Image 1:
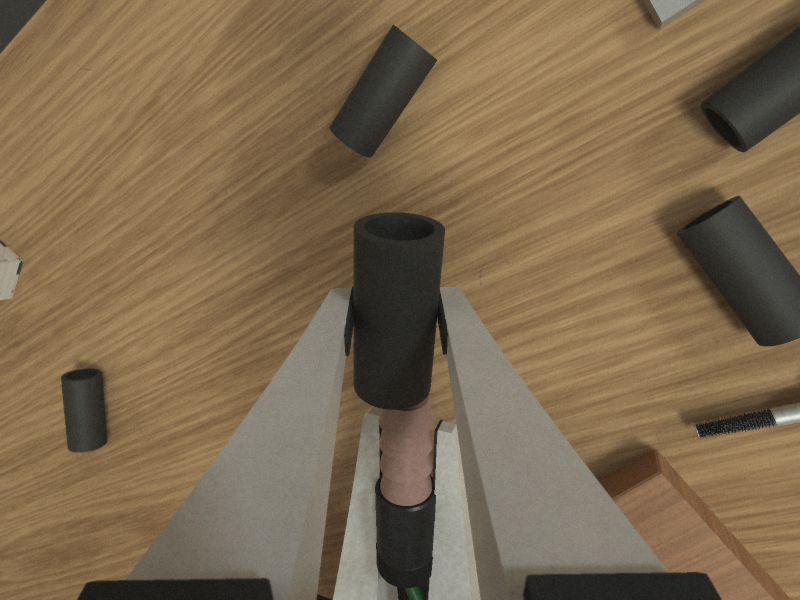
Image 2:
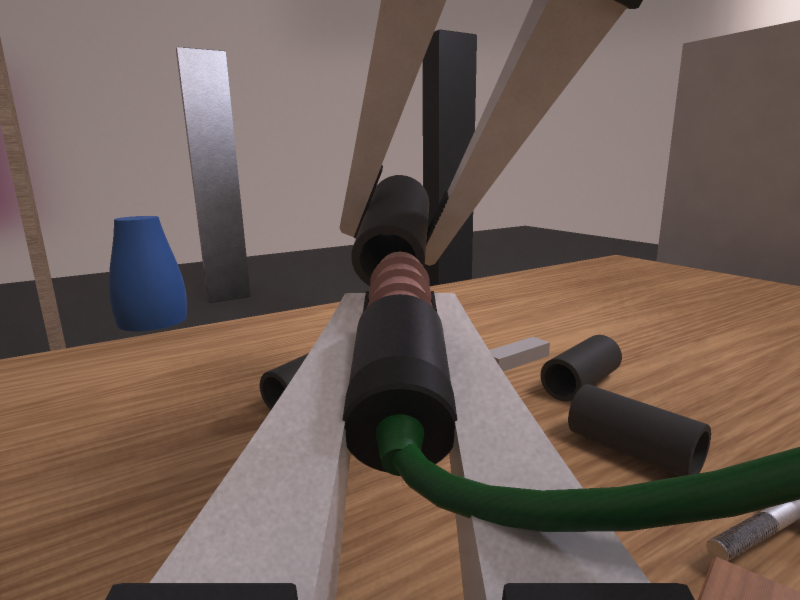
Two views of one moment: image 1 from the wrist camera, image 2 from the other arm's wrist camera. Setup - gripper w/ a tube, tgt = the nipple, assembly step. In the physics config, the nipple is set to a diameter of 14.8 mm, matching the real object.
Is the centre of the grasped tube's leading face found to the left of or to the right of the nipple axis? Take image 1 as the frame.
Left

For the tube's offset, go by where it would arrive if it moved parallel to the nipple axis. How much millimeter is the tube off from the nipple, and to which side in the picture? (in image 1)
4 mm to the left

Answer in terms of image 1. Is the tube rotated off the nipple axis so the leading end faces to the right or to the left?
Left

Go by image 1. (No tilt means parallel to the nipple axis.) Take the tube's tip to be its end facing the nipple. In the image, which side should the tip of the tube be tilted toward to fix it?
Right

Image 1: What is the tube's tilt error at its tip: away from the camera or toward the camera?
The tip is off by 5° away from the camera.

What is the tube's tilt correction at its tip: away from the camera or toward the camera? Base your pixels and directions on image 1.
The tip needs 5° toward the camera.
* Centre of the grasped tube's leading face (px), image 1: [392, 384]
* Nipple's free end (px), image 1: [406, 397]
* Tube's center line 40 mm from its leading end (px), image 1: [399, 238]
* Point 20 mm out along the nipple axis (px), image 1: [406, 328]
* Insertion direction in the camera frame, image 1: [0.00, 0.92, 0.40]
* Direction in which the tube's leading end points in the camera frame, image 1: [-0.04, 0.88, 0.48]
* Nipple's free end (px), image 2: [400, 272]
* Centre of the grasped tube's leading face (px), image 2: [387, 260]
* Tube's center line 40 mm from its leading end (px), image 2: [399, 206]
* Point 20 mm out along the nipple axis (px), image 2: [400, 244]
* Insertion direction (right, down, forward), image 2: [0.00, 0.46, -0.89]
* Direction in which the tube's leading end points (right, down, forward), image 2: [-0.08, 0.51, -0.85]
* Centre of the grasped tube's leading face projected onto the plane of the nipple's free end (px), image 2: [387, 266]
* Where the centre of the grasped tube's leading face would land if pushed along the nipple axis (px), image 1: [392, 398]

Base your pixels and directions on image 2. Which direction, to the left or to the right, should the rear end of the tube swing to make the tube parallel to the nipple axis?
Left

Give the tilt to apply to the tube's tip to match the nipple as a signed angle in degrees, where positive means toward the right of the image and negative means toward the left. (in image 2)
+4°
